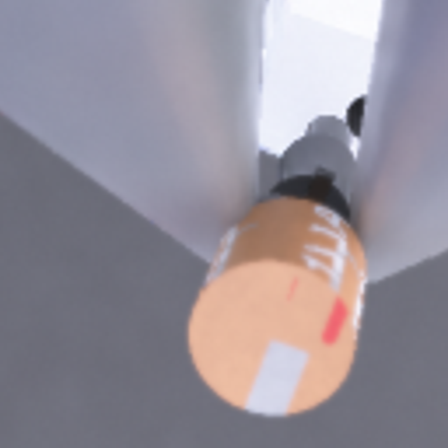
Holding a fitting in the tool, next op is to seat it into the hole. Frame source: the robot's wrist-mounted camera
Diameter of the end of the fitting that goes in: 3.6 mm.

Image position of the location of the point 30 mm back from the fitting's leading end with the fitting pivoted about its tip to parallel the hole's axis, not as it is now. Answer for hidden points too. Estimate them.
[319, 354]
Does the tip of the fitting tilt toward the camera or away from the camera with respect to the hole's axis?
Away
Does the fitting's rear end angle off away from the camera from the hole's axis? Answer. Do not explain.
No
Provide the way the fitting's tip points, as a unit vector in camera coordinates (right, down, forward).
[0.06, -0.32, 0.95]
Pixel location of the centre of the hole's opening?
[373, 118]
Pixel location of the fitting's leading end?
[328, 136]
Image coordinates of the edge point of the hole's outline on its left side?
[346, 117]
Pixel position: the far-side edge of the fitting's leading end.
[327, 159]
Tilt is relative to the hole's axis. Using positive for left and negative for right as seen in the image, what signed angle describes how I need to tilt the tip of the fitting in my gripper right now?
3°
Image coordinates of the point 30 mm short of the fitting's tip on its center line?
[288, 277]
